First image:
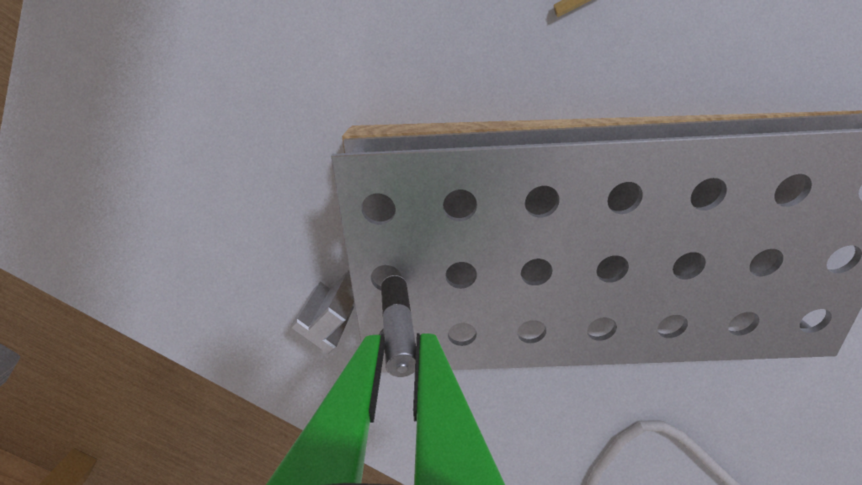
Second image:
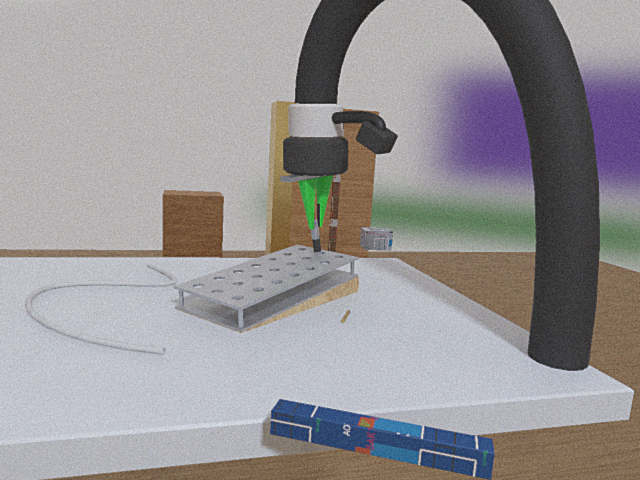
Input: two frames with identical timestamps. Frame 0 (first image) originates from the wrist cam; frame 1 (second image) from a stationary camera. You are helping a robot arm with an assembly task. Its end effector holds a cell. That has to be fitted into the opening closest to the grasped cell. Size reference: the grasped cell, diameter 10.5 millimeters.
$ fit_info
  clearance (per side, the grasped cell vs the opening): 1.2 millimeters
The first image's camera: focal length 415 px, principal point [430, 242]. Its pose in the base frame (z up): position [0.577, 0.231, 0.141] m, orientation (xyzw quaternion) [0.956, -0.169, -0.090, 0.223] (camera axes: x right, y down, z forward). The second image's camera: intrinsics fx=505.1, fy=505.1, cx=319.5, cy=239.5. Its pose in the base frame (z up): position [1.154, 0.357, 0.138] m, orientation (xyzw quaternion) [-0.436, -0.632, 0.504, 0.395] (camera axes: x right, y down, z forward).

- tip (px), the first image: [393, 285]
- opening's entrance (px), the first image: [386, 278]
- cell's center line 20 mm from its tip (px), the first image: [397, 317]
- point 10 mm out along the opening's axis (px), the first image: [383, 292]
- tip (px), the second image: [317, 251]
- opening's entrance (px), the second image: [320, 252]
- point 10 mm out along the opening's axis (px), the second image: [320, 245]
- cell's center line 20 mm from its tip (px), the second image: [315, 237]
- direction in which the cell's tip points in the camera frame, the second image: [0.12, 0.94, 0.33]
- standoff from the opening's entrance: 2.5 mm
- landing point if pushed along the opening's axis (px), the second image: [317, 253]
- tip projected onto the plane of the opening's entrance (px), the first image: [394, 282]

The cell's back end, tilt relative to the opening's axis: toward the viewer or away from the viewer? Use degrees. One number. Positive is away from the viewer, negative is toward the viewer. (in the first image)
1

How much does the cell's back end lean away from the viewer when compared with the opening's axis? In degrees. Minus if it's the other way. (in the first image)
1

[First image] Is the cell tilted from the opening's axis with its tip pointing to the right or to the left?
left

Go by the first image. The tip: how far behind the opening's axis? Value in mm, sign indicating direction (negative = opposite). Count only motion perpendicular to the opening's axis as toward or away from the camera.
1.2

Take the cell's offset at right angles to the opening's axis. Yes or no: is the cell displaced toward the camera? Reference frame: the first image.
No
